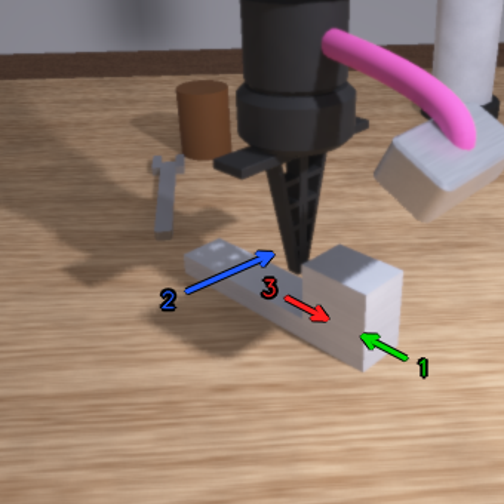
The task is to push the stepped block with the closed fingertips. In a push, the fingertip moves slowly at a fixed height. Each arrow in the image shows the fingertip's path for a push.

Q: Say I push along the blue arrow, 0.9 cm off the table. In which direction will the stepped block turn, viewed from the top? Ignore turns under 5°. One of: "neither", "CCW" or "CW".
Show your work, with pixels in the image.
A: The push goes from (187, 291) to (271, 254).
In the image, it goes mostly right.
The center of mass is at (309, 296). Projected to the push's height, it's at (309, 309).
The push's line passes above the center of mass.
Pushing right, above the center of mass, turns it clockwise.
Answer: CW
